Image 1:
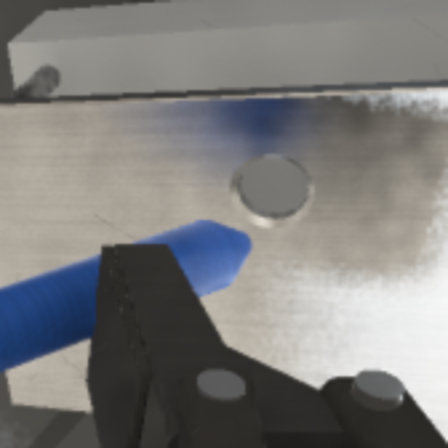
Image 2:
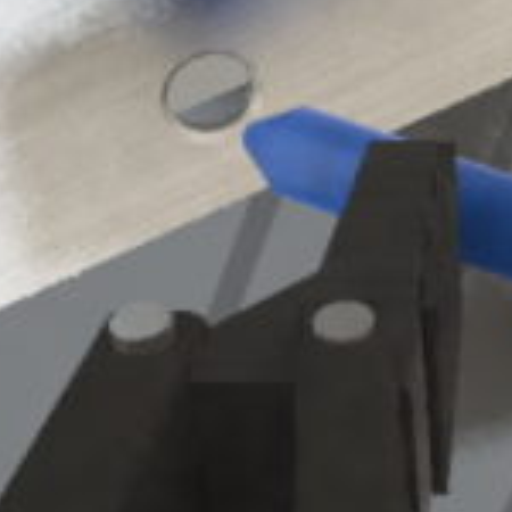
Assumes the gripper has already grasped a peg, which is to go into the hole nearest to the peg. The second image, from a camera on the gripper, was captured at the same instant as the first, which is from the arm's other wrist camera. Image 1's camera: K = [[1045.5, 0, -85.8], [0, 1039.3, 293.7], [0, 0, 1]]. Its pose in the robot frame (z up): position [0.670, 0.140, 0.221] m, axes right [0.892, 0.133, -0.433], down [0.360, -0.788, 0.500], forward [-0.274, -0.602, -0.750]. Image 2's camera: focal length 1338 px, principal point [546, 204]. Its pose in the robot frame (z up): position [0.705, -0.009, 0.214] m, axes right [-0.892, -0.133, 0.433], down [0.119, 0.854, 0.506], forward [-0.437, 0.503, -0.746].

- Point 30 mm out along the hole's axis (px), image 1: [230, 290]
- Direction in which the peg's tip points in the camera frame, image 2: [-0.86, -0.29, 0.42]
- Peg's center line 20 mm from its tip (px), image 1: [134, 281]
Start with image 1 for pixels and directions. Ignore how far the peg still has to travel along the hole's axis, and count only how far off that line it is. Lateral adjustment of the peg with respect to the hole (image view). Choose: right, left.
Right
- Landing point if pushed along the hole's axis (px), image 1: [260, 201]
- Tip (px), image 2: [252, 136]
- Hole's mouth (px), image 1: [271, 191]
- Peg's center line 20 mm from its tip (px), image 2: [399, 188]
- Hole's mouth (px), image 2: [213, 97]
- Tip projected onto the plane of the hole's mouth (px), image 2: [221, 81]
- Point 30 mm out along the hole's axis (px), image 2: [285, 229]
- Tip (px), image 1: [242, 243]
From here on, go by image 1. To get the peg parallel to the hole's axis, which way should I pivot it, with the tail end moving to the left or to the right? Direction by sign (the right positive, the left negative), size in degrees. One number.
33
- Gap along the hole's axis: 1.38 cm
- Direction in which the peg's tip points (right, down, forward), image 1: [0.86, -0.28, 0.43]
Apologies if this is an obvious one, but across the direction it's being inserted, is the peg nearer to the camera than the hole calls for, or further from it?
further
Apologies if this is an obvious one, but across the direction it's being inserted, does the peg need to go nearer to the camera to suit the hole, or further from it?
nearer
